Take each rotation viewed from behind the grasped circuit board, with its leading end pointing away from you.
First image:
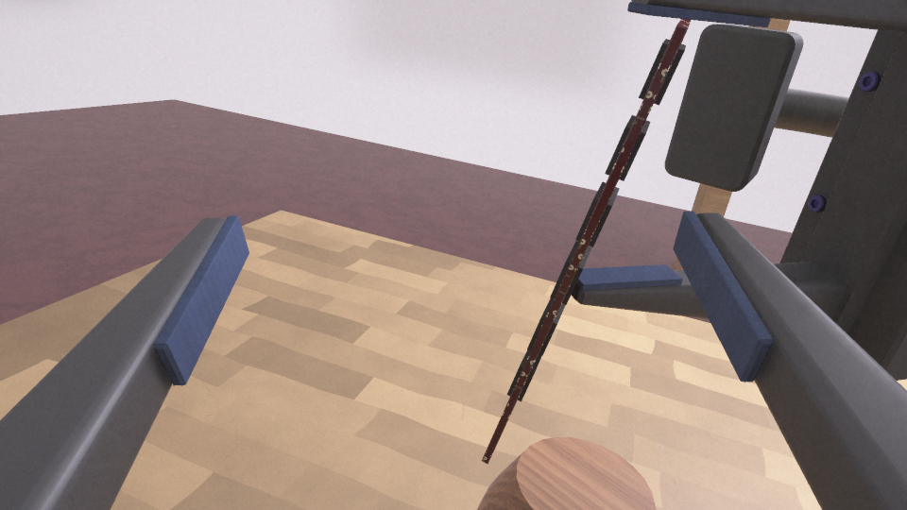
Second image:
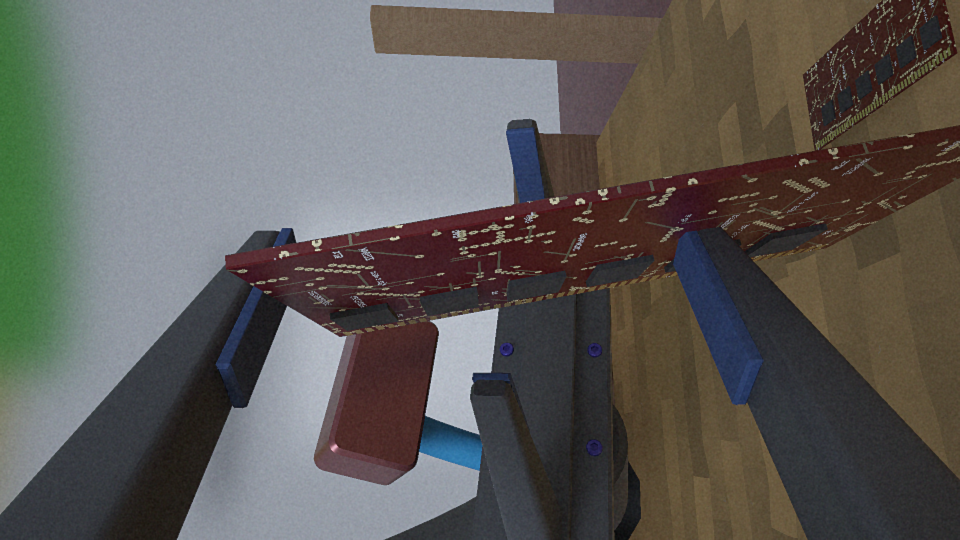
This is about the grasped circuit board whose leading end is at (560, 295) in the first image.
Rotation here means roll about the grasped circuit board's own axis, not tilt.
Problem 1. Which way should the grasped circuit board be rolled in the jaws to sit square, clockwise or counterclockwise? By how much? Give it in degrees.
clockwise, 10°

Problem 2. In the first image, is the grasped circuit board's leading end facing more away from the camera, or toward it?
toward
